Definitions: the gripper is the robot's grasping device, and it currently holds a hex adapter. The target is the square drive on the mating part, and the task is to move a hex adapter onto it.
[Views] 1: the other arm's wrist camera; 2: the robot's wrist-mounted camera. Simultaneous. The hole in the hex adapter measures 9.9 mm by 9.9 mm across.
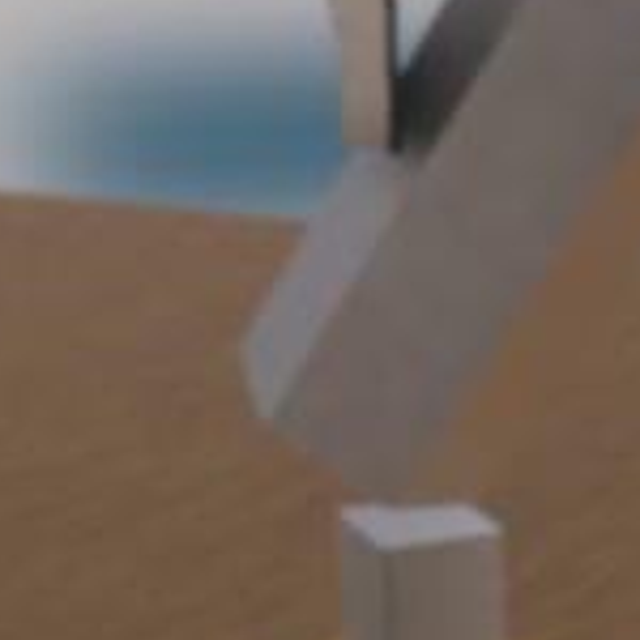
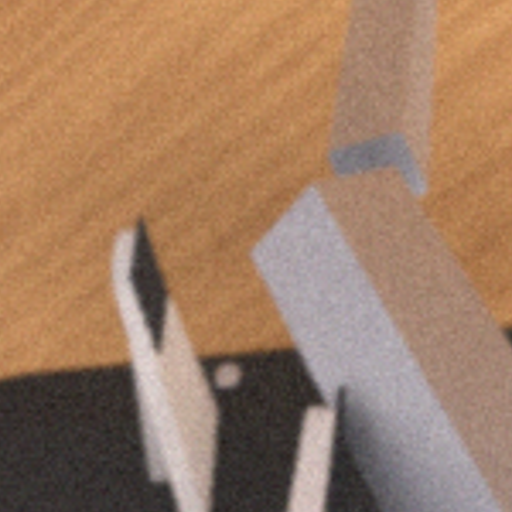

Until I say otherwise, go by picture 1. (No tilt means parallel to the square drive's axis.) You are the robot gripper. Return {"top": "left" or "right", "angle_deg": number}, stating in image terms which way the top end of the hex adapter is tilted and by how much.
{"top": "right", "angle_deg": 31}

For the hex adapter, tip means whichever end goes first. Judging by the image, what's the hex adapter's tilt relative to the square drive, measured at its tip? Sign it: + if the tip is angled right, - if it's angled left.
-31°

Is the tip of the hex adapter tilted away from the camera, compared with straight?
Yes

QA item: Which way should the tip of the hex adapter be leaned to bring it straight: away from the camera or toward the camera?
The tip should be leaned 12° toward the camera.

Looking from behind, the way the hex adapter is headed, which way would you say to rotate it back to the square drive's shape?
Counterclockwise.

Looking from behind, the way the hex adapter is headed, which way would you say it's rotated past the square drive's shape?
Clockwise.
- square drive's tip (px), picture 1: (418, 520)
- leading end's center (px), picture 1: (355, 427)
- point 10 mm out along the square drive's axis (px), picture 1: (414, 390)
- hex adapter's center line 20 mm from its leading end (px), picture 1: (495, 207)
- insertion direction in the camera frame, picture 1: [0.06, 0.98, 0.19]
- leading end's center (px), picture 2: (333, 229)
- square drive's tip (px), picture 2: (377, 172)
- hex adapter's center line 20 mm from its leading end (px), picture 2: (417, 376)
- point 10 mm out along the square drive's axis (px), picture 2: (371, 233)
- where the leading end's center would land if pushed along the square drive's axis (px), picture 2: (340, 183)
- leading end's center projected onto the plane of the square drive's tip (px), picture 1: (359, 529)

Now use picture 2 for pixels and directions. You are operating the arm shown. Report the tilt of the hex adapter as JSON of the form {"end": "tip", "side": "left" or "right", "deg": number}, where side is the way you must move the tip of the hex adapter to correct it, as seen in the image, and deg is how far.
{"end": "tip", "side": "right", "deg": 32}

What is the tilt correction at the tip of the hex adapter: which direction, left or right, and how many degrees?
Right, 32°

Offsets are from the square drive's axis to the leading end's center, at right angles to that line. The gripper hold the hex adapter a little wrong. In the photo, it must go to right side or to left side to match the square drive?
Right side

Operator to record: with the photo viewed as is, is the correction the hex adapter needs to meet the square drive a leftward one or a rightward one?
Rightward

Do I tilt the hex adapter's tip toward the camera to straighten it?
No.

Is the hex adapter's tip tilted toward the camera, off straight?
Yes.
